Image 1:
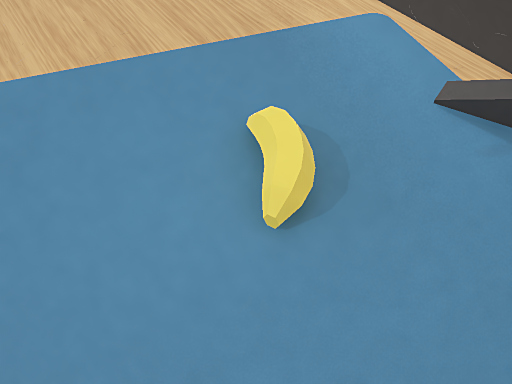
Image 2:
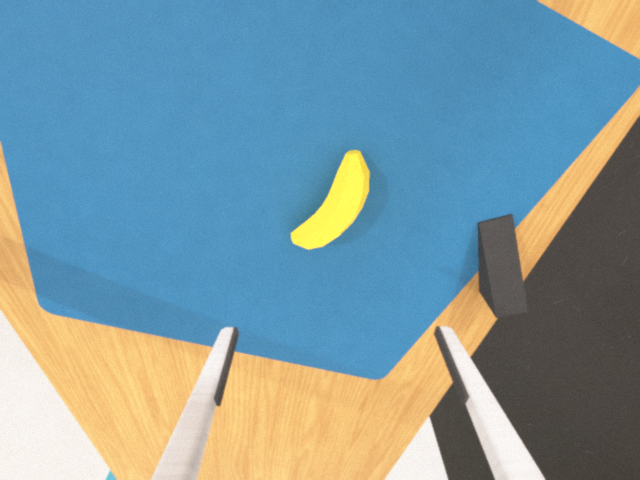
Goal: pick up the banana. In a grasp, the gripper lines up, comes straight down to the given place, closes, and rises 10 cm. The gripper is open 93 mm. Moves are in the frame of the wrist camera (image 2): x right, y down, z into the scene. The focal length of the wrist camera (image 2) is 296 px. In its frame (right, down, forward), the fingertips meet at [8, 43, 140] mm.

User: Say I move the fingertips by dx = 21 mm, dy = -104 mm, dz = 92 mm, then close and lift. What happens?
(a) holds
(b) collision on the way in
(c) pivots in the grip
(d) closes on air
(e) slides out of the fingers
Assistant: e

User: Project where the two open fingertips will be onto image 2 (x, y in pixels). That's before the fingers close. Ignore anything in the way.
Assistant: [297, 161] and [415, 162]
